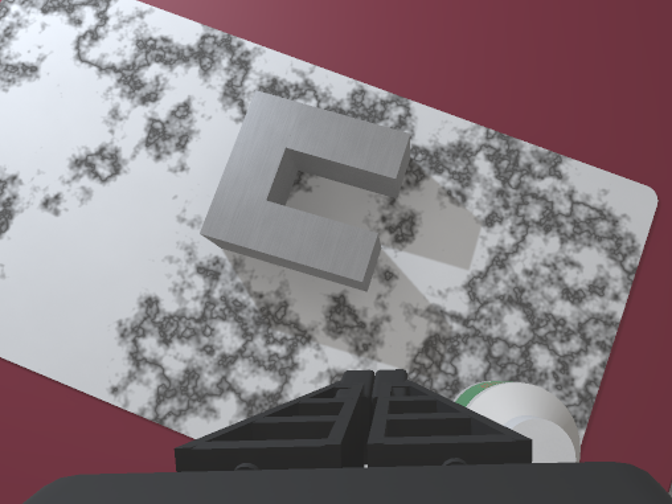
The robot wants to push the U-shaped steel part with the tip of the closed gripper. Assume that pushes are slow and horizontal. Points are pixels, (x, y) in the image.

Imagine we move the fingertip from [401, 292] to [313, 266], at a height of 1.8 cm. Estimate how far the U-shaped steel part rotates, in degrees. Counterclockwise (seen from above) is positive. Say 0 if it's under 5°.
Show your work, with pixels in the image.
In the image, it goes mostly left.
The center of mass is at [304, 190].
The push's line passes below the center of mass.
Pushing left, below the center of mass, turns it clockwise.
Answer: -24
